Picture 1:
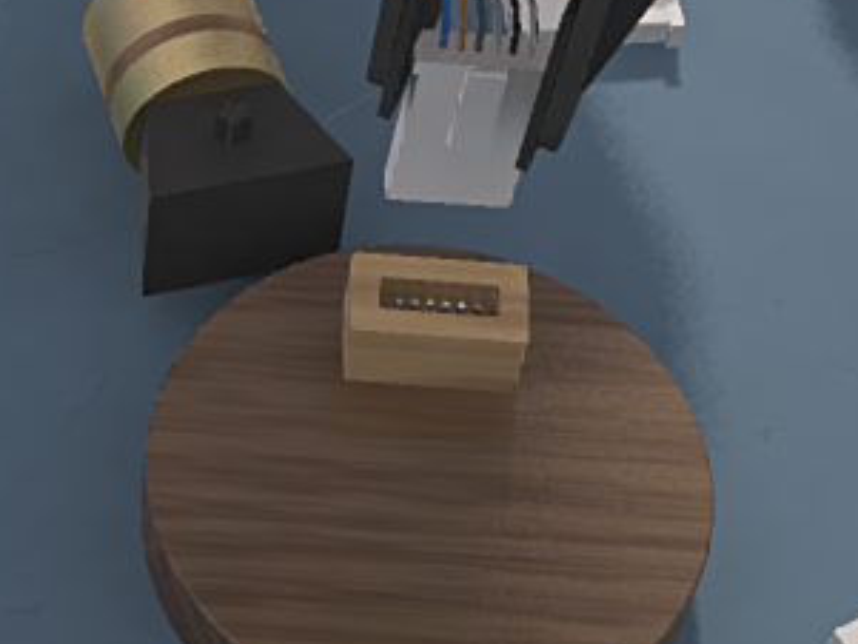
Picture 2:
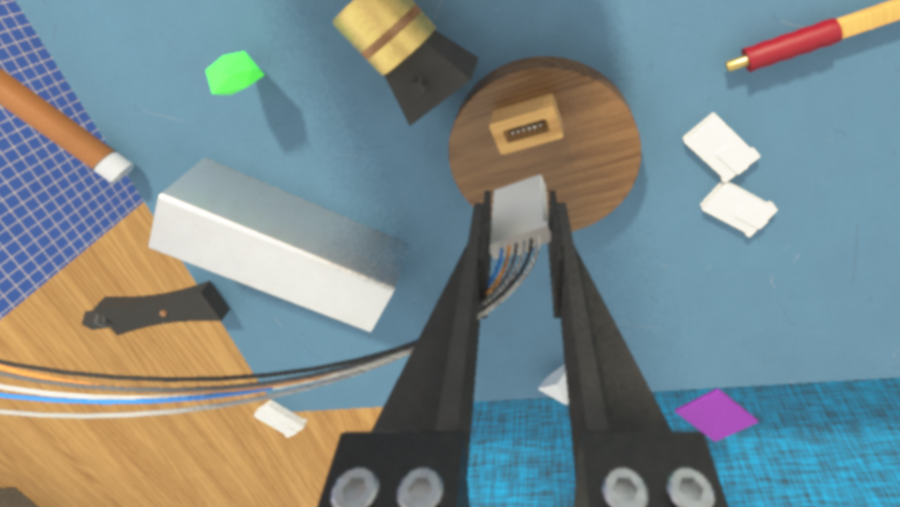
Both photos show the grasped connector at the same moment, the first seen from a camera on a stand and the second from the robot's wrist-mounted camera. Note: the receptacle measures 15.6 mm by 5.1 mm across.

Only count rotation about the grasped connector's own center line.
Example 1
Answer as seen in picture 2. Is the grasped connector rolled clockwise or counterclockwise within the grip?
counterclockwise
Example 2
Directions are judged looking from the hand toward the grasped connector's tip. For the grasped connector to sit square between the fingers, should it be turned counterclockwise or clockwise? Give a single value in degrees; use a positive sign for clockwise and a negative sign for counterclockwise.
22
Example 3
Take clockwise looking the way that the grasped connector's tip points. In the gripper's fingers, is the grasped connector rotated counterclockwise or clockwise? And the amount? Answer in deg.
counterclockwise, 22°
